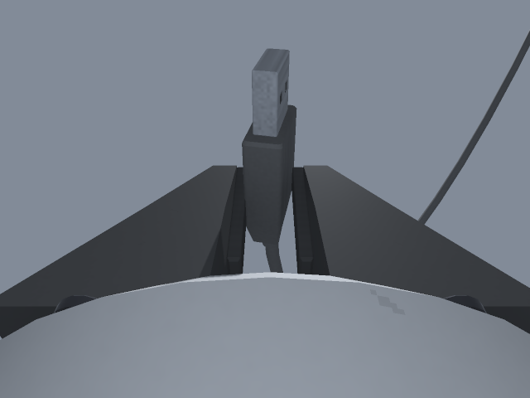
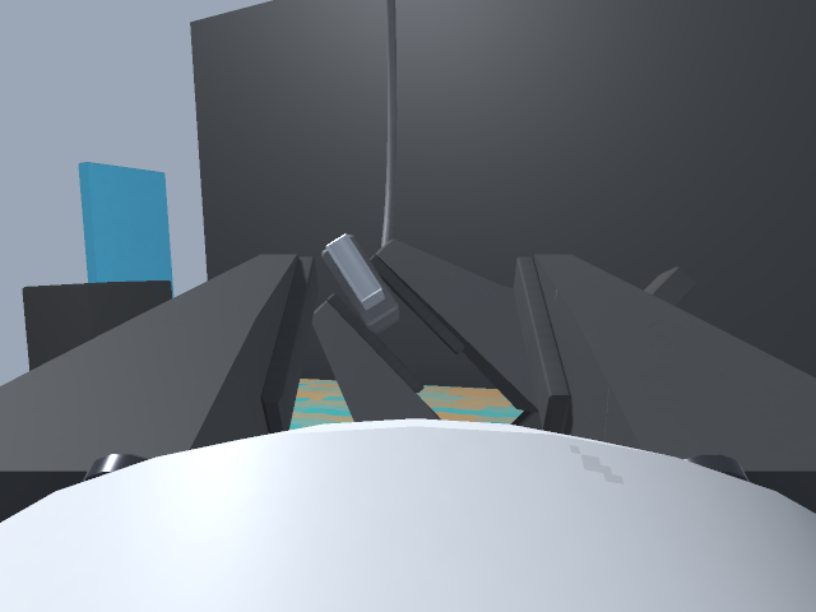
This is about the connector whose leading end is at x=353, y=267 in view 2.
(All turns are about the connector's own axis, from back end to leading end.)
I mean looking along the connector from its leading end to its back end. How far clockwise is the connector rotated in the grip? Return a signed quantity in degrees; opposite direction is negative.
11.5
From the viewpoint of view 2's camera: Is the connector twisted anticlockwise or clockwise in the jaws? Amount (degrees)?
11.5° clockwise
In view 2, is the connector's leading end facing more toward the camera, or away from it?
toward
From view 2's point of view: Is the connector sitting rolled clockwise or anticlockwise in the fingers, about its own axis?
clockwise
